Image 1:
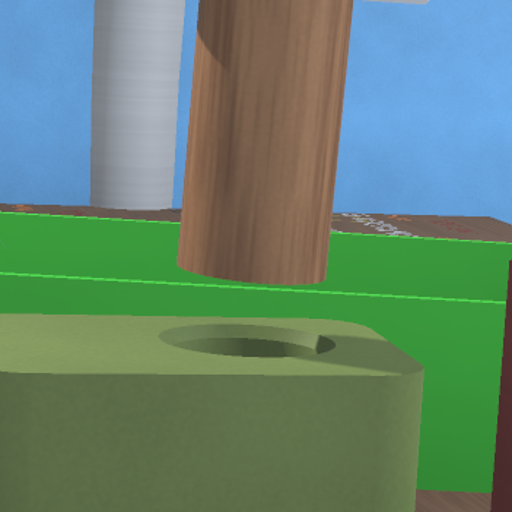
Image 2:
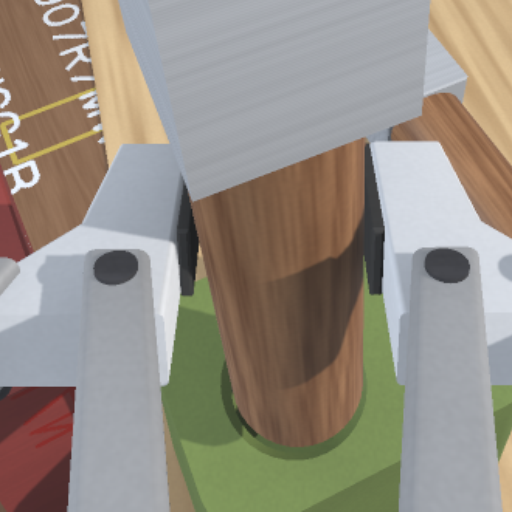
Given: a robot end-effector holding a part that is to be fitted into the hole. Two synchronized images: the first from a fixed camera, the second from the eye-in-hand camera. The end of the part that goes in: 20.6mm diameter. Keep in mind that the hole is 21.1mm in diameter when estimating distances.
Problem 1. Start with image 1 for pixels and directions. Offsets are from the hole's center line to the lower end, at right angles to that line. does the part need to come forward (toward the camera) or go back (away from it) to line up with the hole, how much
forward, 3.2 mm
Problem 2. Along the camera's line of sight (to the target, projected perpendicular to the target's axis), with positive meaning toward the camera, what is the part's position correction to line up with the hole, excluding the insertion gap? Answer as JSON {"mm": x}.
{"mm": 3.2}
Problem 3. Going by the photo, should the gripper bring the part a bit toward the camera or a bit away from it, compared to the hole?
A bit toward the camera, 3.2 mm.
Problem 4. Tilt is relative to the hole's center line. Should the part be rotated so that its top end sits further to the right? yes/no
no
